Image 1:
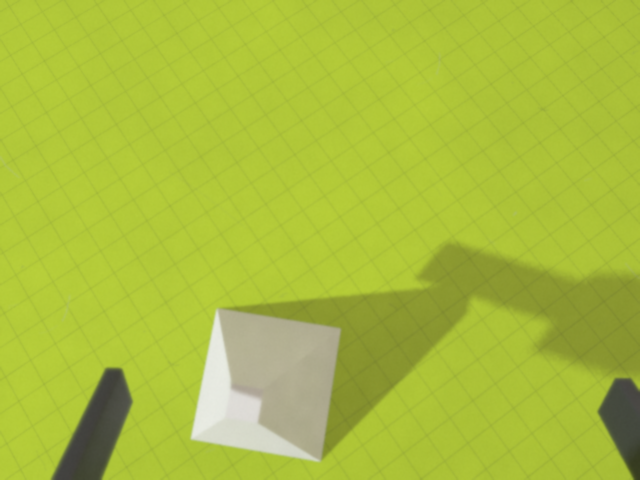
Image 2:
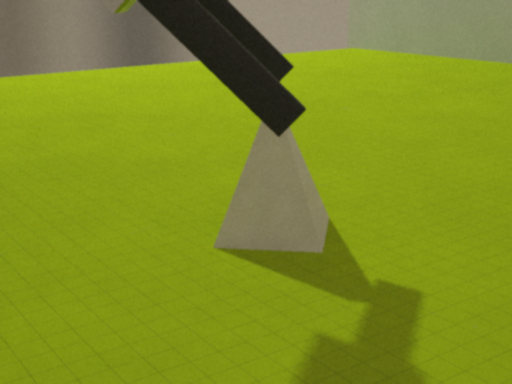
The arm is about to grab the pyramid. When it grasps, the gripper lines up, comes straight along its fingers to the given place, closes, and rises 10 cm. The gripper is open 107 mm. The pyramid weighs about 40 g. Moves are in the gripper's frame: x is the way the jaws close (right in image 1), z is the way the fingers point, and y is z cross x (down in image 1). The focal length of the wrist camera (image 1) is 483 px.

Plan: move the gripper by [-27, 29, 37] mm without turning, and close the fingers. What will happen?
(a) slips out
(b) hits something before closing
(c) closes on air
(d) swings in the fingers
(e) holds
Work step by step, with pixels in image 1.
Open fingertips: [104, 349] and [436, 356]
Their height above the table: 19 mm
Way in: clear.
The fingers overlap it by 31 mm from their tips.
Width at the pads: 34 mm
Once gripped, the pads press on it about 20° from head-on.
Weight: about 40 g
Center of mass: [262, 387]
The pads can hold that.
Answer: e

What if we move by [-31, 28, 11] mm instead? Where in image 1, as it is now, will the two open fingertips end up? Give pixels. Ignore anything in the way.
[52, 418] and [438, 426]

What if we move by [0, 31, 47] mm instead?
[195, 334] and [509, 341]

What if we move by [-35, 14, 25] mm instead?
[47, 343] and [422, 350]
